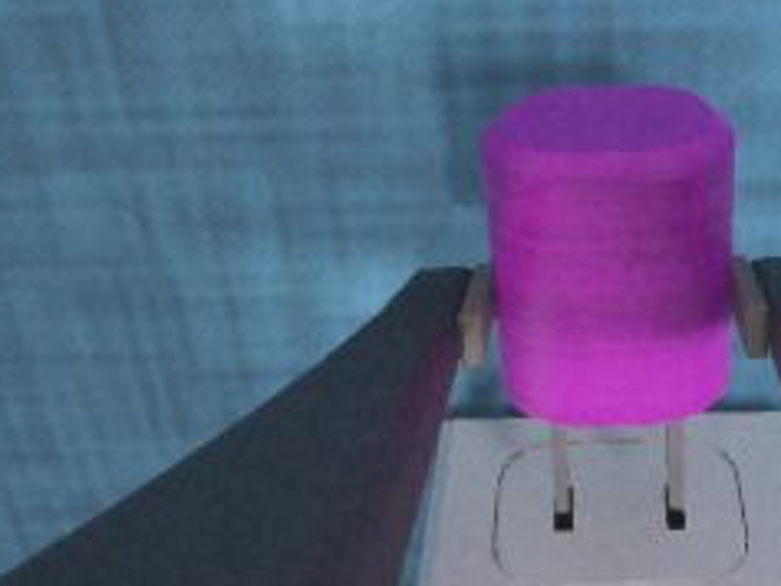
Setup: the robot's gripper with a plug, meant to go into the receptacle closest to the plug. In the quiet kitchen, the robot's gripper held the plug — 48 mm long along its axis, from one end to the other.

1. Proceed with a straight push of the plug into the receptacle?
Yes. It's lined up and straight, so guide it straight in.
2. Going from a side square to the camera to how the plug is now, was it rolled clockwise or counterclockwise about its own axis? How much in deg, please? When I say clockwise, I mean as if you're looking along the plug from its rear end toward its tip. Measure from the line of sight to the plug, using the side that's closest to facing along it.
0°
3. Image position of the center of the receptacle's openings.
(619,507)
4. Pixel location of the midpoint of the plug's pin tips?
(618,492)
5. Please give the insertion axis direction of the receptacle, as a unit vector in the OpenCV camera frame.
[0.03, 0.87, 0.49]
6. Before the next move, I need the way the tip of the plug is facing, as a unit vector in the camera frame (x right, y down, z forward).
[0.03, 0.87, 0.48]
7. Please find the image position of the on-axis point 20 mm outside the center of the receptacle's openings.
(615,369)
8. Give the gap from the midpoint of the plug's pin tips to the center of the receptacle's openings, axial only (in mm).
2.5
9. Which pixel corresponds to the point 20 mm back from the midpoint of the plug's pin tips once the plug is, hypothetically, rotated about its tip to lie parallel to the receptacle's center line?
(615,351)
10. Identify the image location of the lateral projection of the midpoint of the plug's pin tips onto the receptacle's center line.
(618,491)
